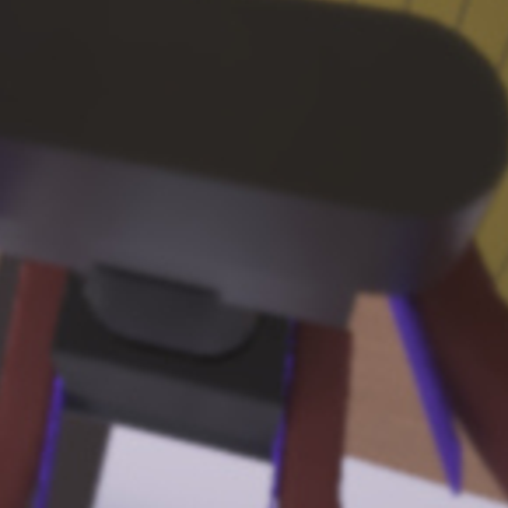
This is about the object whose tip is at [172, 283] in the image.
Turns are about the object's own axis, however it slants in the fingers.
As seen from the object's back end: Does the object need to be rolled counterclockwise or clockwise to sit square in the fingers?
counterclockwise
